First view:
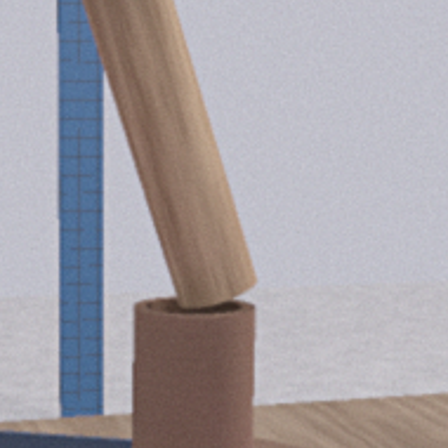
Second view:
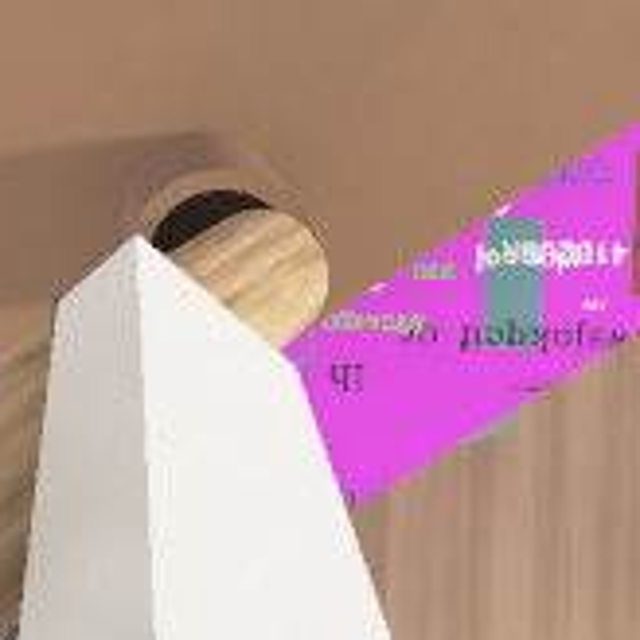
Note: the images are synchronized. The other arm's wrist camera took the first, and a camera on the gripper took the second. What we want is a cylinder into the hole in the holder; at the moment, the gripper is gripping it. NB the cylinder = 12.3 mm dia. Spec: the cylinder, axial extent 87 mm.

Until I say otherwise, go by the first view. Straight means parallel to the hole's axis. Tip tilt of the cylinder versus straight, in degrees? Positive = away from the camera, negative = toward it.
+7°
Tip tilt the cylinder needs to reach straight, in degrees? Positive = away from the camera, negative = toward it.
-7°
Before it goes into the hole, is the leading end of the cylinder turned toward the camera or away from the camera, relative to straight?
away
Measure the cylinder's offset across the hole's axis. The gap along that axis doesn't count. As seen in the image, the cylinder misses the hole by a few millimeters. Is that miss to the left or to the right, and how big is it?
To the right, 3.5 mm
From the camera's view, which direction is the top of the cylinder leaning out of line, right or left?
Left
